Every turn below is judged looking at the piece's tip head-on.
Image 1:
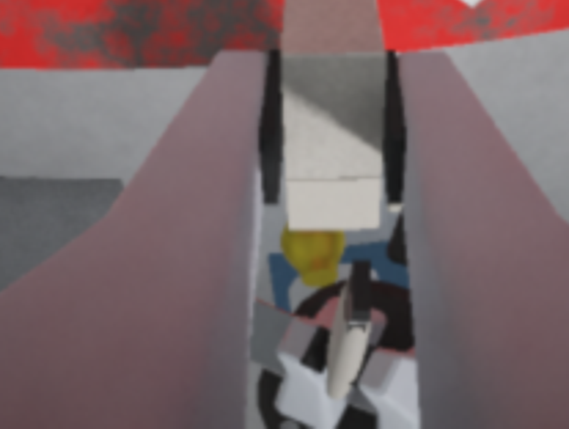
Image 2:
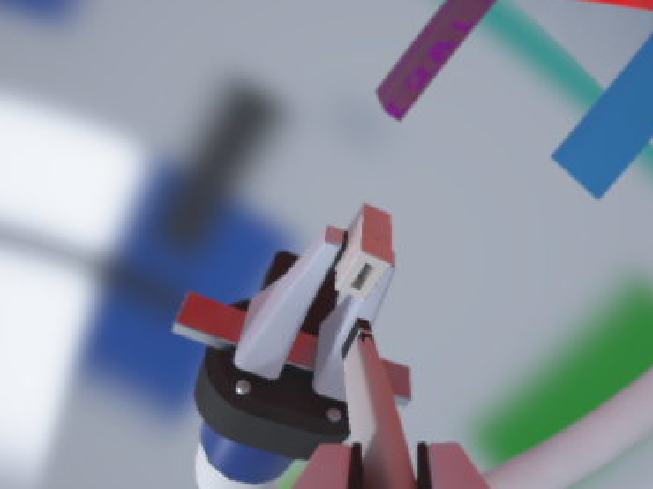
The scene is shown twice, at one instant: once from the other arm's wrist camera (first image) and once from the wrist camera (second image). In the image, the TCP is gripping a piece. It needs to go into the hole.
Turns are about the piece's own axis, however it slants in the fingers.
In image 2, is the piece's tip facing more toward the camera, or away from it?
away
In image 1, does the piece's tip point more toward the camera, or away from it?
toward
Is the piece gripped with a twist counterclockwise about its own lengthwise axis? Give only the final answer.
yes
